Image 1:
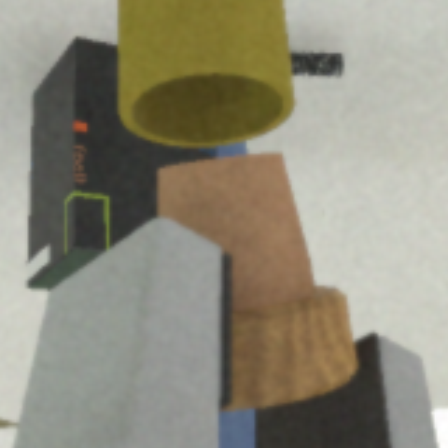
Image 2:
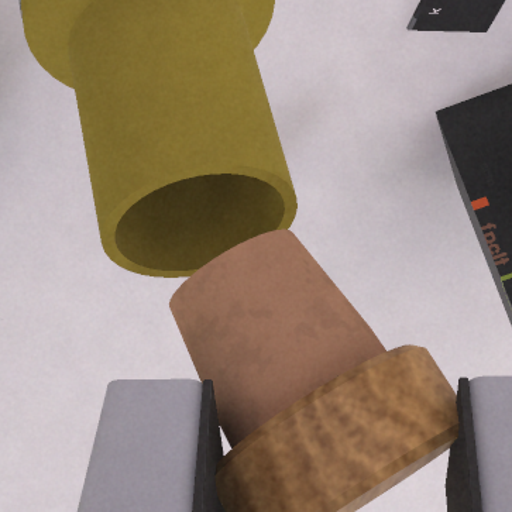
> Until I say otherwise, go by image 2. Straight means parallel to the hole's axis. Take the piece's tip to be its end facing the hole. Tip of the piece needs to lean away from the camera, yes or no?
Yes
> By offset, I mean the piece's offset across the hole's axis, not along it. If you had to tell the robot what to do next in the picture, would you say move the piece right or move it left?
I'd say move it left.
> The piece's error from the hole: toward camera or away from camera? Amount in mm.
Away from camera, 1 mm.
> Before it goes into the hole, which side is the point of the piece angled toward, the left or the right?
It's angled toward the left.
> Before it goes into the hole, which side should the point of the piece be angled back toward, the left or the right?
It should be angled back toward the right.
